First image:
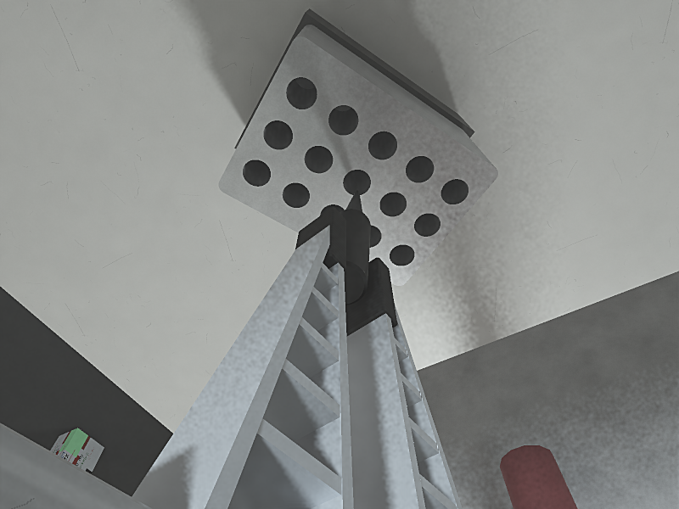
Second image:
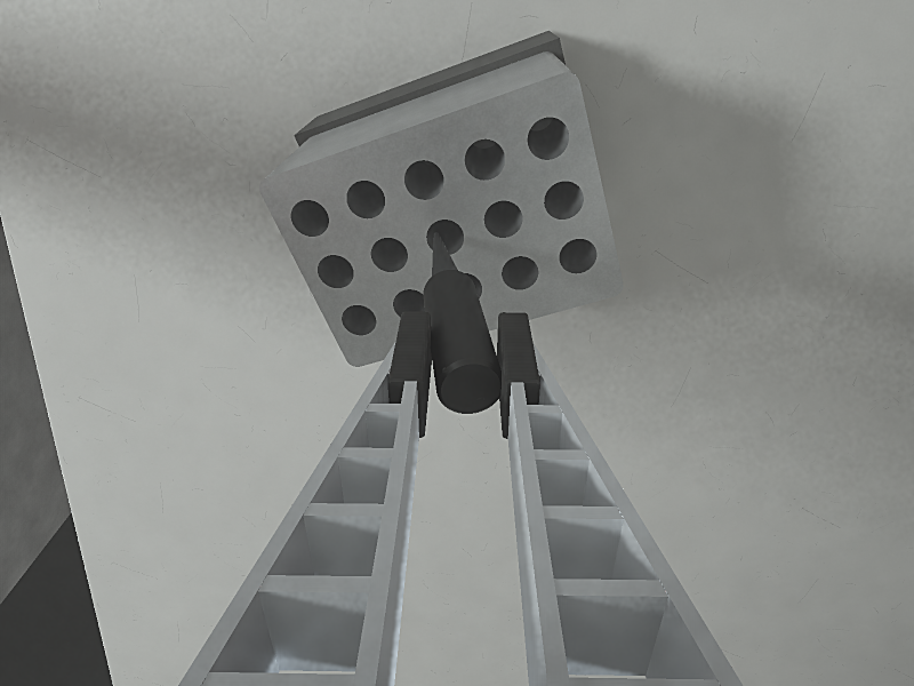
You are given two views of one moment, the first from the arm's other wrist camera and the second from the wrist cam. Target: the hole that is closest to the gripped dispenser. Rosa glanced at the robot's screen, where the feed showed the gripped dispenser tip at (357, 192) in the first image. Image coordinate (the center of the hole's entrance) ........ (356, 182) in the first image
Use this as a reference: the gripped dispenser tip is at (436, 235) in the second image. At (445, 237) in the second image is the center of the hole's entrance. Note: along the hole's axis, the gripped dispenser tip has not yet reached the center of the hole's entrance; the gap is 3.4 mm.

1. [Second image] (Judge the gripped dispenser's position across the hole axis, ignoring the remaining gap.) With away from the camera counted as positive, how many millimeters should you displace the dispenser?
1.8 mm

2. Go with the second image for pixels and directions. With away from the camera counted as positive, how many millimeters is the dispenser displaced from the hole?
-1.8 mm

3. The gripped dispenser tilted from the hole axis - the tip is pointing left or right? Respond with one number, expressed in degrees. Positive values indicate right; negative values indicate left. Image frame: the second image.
-8

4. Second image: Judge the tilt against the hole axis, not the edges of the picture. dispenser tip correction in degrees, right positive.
8

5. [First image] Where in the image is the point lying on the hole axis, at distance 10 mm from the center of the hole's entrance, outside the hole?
(357, 190)

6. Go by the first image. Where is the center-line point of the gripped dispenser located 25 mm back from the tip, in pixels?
(354, 209)

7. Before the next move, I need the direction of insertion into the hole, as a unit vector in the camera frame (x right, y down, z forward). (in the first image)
[0.00, -0.52, 0.85]

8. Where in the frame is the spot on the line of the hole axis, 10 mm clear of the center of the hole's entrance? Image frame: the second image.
(443, 248)

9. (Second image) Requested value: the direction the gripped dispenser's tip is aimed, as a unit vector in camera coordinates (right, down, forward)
[-0.11, -0.52, 0.85]

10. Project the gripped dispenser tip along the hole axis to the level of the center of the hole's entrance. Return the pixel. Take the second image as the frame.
(436, 231)

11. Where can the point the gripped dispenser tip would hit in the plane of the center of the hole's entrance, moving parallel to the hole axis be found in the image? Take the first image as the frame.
(357, 189)
